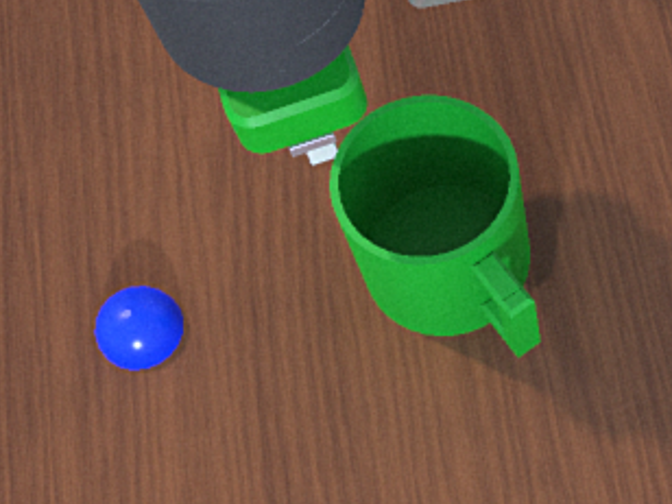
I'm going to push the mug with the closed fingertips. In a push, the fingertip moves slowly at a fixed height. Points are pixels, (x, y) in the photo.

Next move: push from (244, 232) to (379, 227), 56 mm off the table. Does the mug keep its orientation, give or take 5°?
Yes
